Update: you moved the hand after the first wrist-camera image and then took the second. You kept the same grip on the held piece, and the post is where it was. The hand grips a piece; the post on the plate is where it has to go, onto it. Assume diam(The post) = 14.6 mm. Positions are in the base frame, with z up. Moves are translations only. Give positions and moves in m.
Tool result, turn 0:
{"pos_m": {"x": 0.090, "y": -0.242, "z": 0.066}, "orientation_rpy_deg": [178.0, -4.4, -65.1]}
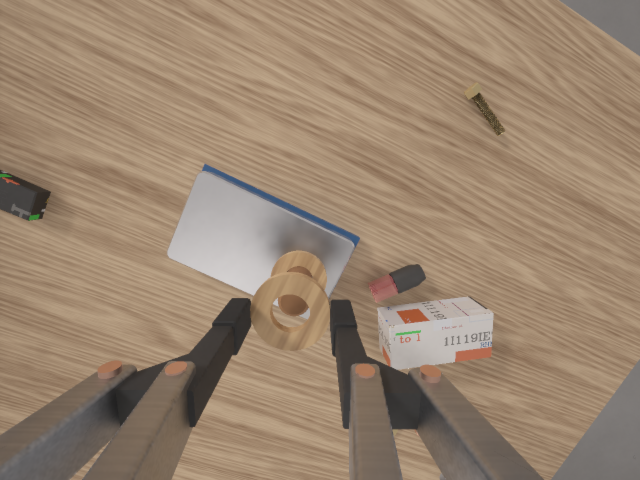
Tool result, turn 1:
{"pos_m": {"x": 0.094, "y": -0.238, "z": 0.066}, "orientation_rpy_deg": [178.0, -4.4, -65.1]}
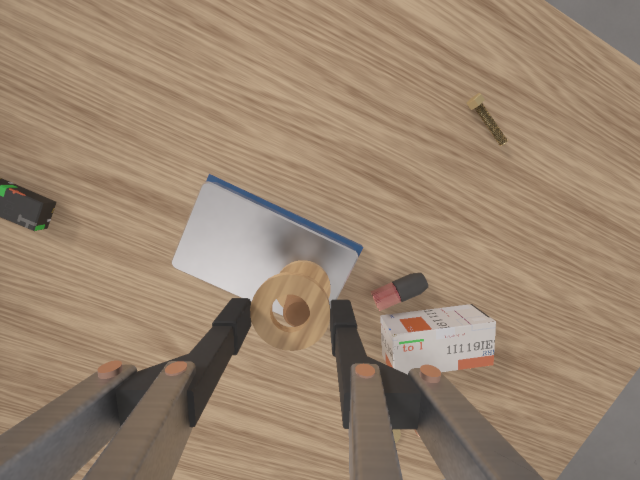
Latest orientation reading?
[178.0, -4.4, -65.1]
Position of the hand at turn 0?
{"x": 0.090, "y": -0.242, "z": 0.066}
